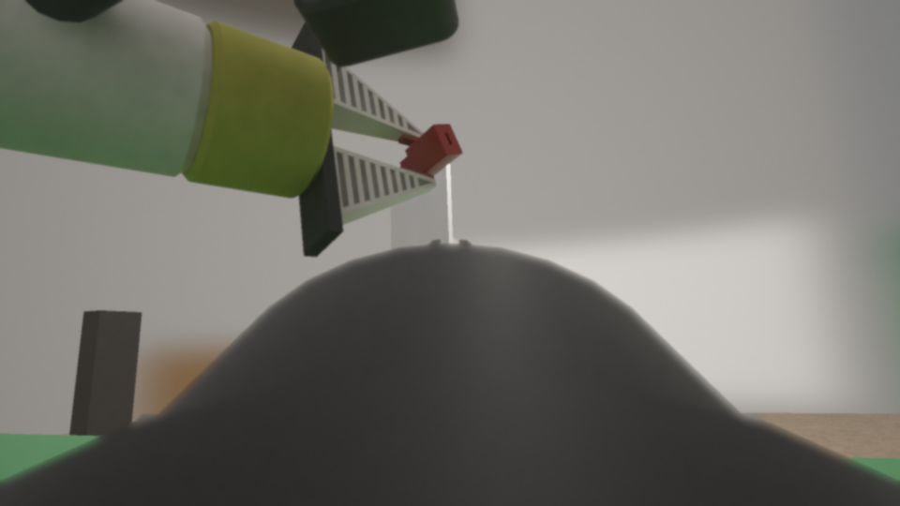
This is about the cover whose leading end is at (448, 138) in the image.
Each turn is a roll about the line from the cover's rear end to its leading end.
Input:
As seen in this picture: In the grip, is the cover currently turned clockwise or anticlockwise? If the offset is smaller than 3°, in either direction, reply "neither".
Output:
Anticlockwise
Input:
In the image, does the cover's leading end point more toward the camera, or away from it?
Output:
Toward
